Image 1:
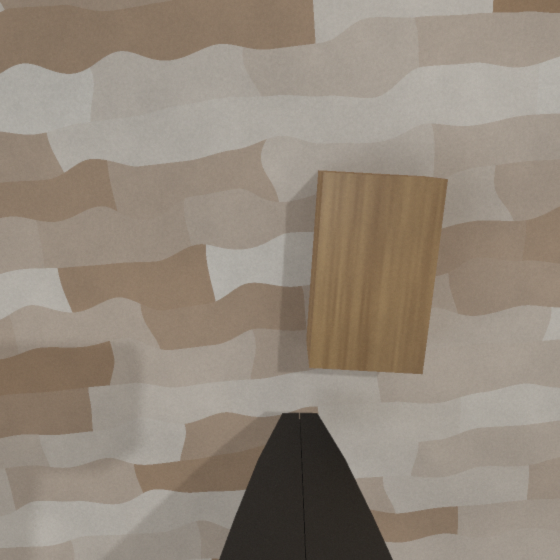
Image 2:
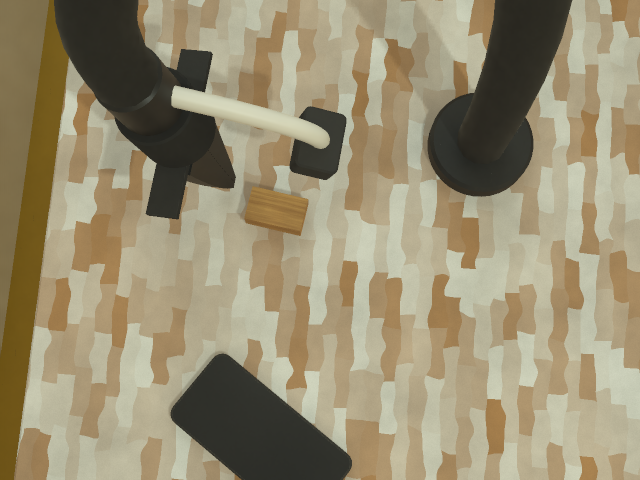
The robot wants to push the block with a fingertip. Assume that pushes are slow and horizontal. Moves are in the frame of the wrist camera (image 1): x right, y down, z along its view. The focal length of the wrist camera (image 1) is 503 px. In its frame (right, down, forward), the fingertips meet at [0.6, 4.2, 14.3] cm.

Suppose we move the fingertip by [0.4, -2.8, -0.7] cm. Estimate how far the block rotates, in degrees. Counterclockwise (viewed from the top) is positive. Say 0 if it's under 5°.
-8
